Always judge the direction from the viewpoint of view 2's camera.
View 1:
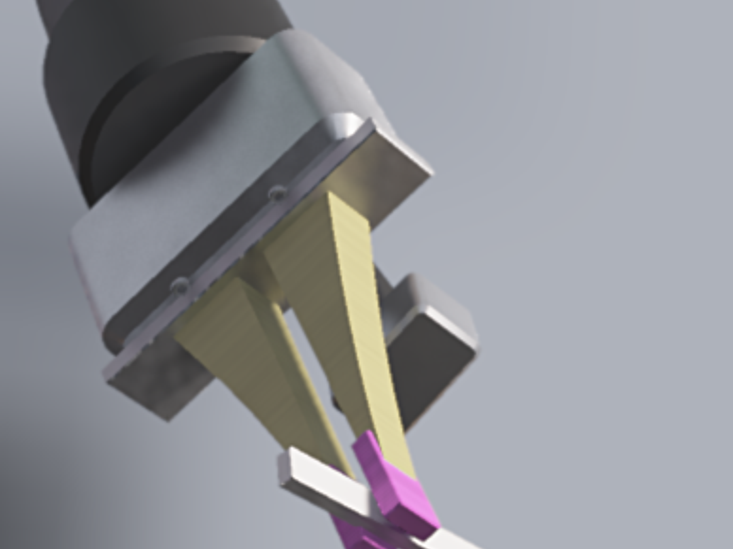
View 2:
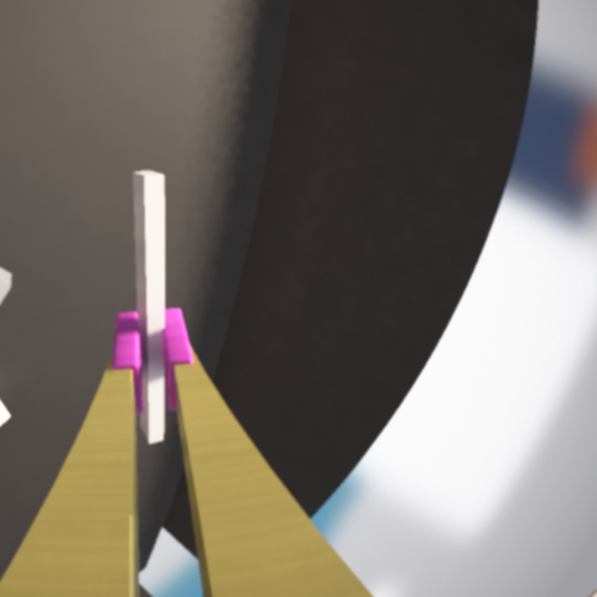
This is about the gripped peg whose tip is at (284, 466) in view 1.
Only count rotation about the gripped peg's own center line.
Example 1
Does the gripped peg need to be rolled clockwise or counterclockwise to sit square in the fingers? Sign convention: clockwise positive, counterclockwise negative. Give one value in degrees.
18

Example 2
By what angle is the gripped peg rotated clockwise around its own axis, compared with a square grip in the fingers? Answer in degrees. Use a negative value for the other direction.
-18
